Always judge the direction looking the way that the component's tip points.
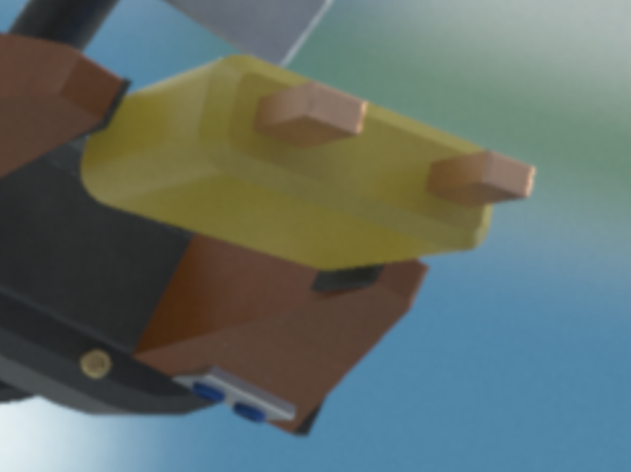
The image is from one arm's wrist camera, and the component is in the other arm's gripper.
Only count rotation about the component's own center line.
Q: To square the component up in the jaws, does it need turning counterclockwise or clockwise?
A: counterclockwise
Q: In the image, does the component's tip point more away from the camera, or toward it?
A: toward
